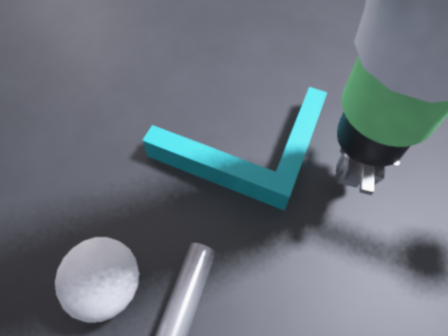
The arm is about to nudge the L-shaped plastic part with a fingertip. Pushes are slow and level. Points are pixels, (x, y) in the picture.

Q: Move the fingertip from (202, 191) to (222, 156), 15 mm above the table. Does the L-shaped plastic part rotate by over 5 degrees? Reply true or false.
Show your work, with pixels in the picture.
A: In the picture, it goes mostly up.
The center of mass is at (253, 154).
The push's line passes left of the center of mass.
Pushing up, left of the center of mass, turns it clockwise.
Answer: true
